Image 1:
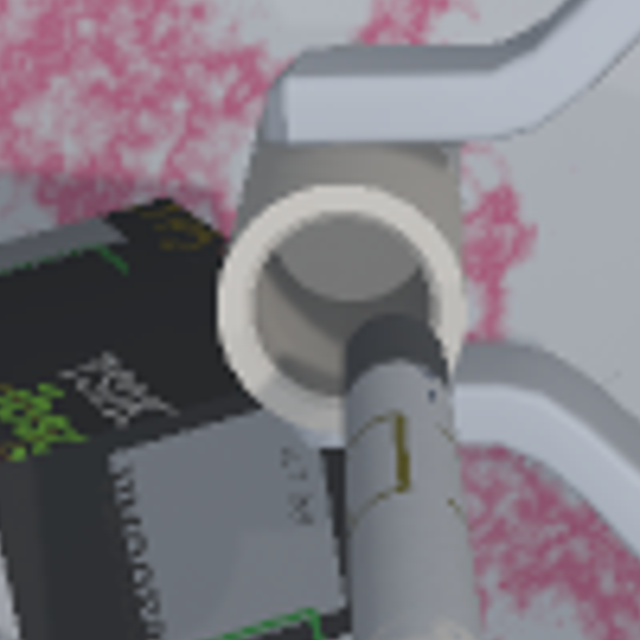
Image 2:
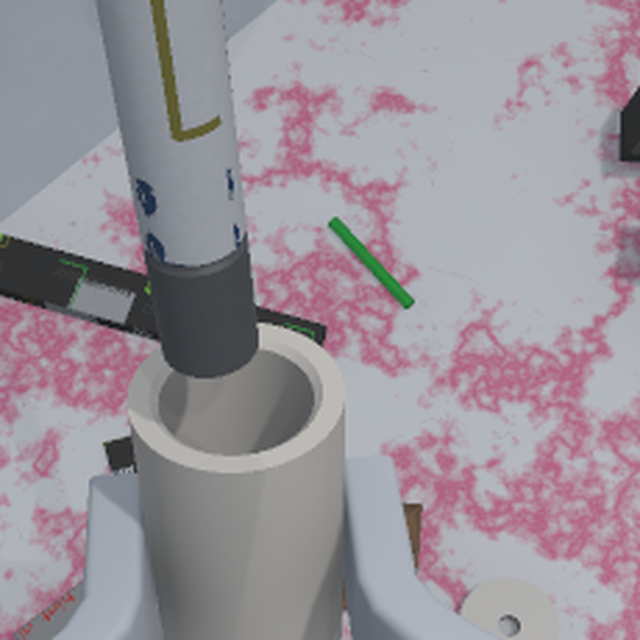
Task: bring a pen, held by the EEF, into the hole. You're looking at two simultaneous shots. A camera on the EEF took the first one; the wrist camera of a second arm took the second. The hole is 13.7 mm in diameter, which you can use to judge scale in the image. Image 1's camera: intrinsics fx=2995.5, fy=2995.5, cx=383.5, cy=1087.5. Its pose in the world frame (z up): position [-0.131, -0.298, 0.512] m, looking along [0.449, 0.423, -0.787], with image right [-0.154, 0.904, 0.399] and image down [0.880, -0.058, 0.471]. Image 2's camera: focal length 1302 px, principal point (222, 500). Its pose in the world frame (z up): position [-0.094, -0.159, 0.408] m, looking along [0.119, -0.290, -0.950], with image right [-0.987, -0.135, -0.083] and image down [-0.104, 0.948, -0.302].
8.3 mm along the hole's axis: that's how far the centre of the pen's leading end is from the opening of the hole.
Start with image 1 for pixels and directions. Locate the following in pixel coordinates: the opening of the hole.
(341, 311)
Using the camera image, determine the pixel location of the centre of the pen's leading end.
(393, 361)
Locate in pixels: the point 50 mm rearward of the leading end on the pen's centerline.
(416, 627)
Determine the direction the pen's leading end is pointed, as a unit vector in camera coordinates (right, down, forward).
[-0.02, -0.52, 0.85]
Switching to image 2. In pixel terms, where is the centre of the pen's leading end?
(211, 352)
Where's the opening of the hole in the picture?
(235, 393)
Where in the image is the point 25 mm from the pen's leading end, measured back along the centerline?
(170, 76)
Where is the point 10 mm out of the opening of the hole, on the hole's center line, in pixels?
(229, 303)
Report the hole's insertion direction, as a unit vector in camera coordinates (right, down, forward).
[0.06, 0.67, 0.74]
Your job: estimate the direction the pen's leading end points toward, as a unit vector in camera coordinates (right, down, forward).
[0.10, 0.64, 0.76]
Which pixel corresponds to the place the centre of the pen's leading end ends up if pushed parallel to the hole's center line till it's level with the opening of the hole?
(218, 426)
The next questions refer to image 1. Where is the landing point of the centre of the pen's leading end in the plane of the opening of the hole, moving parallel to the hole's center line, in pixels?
(394, 331)
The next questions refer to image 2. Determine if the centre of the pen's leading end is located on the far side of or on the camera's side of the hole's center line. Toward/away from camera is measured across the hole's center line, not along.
camera's side
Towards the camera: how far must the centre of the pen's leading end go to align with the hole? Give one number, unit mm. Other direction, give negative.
-3.9
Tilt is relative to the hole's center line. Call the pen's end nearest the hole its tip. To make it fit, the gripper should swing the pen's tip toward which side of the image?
Left
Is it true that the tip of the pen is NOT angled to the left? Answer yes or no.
yes
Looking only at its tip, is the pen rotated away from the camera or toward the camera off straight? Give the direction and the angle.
Away from the camera, 2°
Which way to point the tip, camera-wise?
Toward the camera.
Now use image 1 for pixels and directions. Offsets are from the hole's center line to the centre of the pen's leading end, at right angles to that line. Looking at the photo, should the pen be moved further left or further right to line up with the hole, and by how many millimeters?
Further left, 4.0 mm
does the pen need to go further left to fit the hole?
yes
